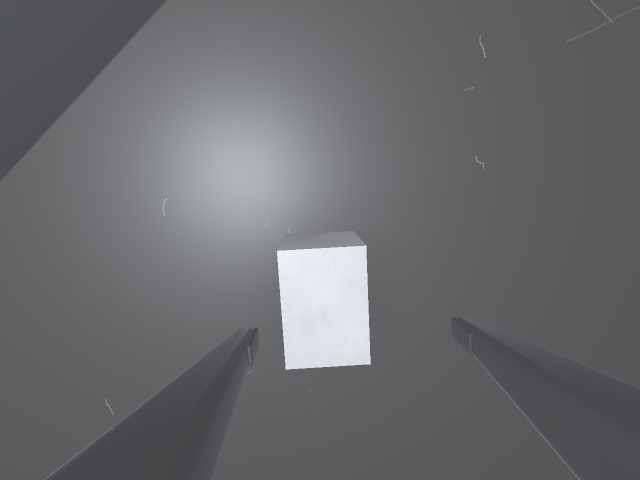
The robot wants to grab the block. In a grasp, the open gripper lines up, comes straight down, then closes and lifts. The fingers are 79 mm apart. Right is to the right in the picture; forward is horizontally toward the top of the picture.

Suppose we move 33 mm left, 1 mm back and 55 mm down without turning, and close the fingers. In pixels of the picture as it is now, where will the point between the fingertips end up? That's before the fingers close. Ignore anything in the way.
(284, 294)

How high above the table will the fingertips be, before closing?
29 mm

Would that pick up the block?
No

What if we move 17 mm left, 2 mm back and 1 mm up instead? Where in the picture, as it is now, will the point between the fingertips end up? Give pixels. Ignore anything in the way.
(314, 337)

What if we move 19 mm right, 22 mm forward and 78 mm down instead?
(372, 245)
